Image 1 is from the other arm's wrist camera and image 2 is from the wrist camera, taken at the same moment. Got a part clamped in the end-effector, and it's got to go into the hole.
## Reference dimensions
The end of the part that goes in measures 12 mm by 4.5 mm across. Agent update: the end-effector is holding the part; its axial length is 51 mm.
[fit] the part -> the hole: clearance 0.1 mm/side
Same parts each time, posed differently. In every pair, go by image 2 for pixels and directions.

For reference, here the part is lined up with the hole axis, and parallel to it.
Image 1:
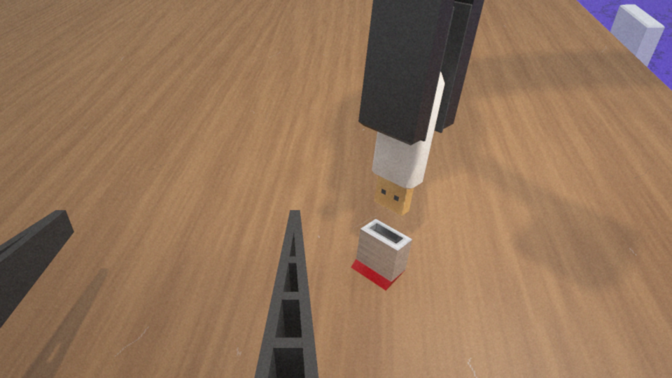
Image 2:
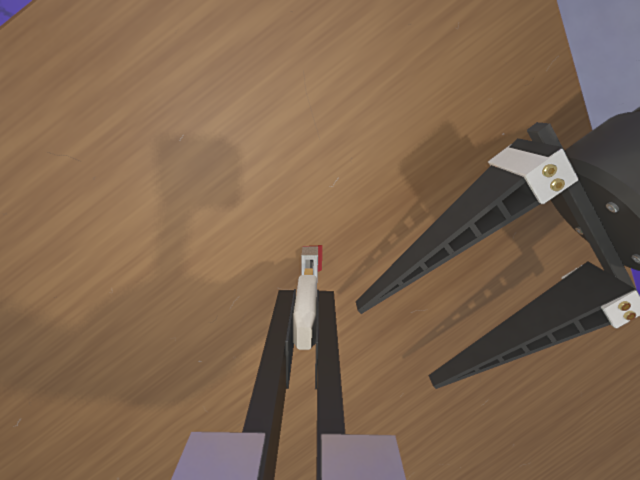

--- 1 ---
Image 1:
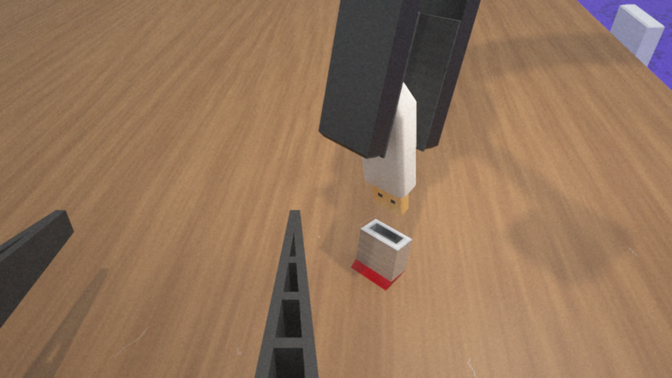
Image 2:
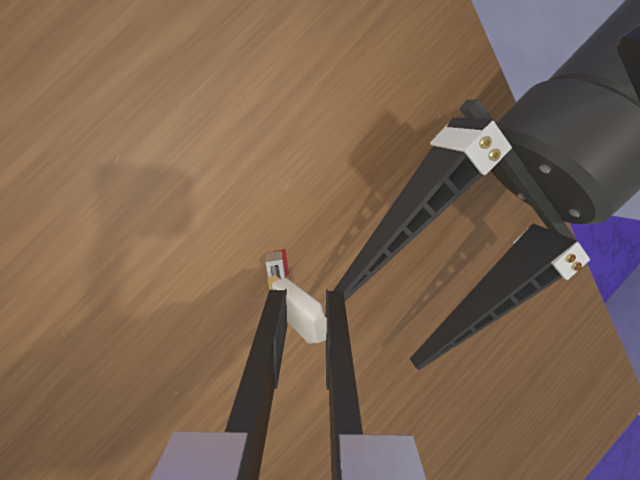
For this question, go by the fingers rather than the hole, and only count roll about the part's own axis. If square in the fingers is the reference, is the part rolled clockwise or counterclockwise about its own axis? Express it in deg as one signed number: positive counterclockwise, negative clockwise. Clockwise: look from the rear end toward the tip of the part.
9
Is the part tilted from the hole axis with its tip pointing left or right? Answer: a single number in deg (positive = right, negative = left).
-20
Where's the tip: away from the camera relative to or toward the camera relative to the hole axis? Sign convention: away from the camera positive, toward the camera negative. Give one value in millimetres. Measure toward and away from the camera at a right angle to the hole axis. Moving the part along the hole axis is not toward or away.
1.5
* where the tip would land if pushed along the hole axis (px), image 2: (272, 278)
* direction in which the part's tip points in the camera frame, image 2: [-0.49, -0.20, 0.85]

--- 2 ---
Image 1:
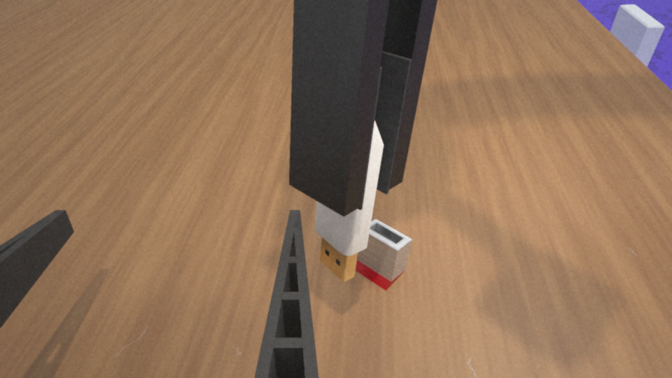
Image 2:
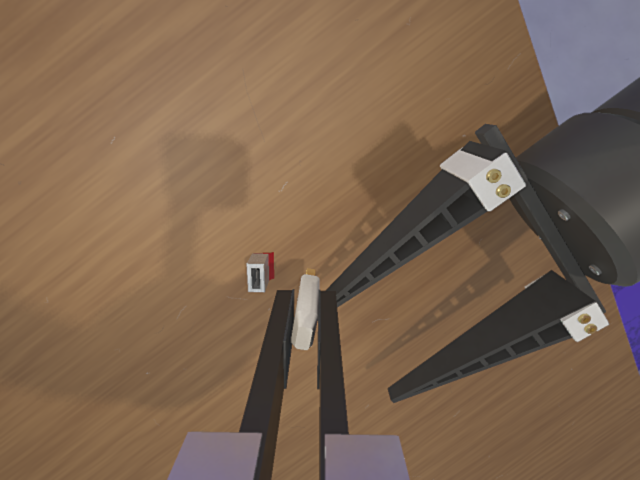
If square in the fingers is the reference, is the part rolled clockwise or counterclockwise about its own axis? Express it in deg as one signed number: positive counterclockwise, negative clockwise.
-9
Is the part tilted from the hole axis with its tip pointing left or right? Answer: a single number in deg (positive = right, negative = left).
0
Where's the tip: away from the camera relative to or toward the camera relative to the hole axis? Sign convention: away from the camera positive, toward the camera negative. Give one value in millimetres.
-8.4
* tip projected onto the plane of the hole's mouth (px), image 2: (309, 277)
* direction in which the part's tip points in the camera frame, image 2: [0.01, -0.33, 0.94]
